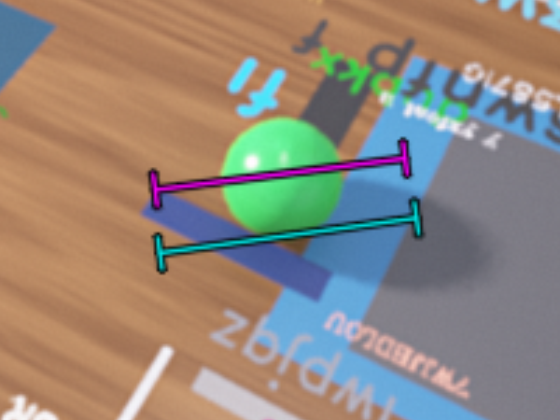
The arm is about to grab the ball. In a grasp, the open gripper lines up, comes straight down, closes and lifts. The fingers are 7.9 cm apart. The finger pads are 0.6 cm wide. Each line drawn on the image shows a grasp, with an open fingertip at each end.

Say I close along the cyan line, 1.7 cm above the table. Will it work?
No.
